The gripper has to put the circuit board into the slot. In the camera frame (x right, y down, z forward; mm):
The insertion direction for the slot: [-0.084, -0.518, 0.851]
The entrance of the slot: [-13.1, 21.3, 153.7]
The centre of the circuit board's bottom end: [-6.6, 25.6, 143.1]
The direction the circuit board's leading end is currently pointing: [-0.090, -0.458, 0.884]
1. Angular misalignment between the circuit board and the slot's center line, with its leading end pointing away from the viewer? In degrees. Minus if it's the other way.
4
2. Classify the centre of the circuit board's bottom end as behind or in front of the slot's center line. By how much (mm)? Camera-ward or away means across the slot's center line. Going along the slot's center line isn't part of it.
in front, 1.8 mm
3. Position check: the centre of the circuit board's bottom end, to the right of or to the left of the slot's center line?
right
